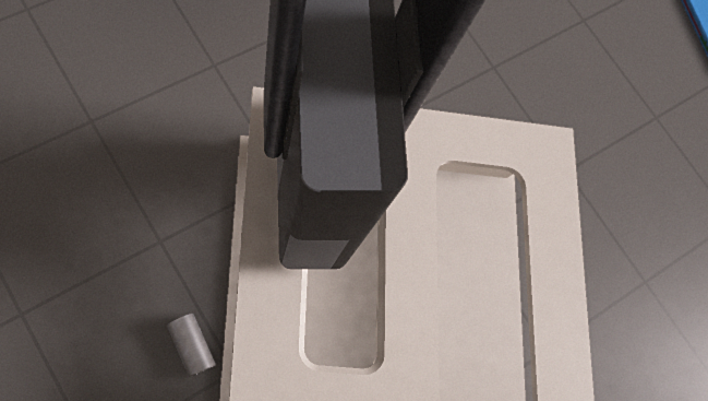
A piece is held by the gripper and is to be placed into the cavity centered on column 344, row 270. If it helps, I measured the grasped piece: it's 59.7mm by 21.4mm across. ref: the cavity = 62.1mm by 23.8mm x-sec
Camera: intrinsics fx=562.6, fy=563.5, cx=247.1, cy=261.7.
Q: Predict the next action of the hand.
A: Tilt the piece's tail end 7 deg to the right, pivoting on its leading end. Roll it 4 deg clockwise, as seen from its tail end. Shift the piece 12 mm to the right and 28 mm toward the bottom of the picture. Then push it straight in.
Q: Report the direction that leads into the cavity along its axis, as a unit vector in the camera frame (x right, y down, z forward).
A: [-0.13, 0.23, 0.96]
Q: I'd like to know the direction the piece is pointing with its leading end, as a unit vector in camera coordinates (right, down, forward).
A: [-0.01, 0.24, 0.97]
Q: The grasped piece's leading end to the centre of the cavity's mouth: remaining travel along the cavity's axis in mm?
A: 7 mm
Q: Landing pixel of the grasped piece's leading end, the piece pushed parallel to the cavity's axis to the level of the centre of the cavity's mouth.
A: [305, 187]
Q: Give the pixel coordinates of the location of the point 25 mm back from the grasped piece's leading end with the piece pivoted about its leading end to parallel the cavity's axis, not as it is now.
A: [331, 145]
